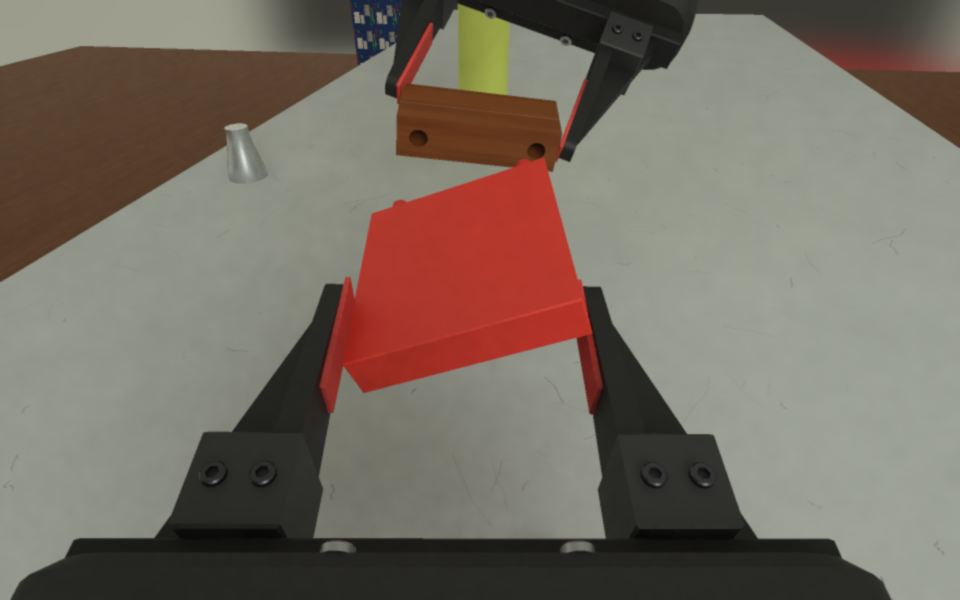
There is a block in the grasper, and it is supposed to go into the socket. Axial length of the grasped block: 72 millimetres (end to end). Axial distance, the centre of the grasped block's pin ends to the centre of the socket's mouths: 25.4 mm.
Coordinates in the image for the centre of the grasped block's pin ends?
[461, 186]

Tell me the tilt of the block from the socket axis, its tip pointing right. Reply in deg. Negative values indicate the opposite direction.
-2

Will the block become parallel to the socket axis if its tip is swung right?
Yes

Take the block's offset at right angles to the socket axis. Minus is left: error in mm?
-5.2 mm

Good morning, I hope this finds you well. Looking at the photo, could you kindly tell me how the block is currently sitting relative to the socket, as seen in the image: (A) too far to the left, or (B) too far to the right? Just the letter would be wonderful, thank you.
A

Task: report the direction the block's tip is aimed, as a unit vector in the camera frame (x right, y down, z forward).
[-0.04, -0.66, 0.75]

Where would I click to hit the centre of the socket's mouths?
[477, 144]

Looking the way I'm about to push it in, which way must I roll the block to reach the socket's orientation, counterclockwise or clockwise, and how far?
Clockwise, 25°.

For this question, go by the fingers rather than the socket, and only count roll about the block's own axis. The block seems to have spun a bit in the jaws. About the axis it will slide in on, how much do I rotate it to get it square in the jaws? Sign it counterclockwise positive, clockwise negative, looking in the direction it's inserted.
-20°

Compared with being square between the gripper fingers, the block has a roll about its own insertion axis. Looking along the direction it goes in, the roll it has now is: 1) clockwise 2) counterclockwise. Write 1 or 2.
2

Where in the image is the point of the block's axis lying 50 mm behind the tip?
[463, 286]

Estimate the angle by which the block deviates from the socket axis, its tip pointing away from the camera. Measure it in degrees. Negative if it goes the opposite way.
6

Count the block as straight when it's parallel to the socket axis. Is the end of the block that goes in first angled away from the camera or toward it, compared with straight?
away

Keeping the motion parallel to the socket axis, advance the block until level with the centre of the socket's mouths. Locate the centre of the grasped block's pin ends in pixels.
[462, 143]
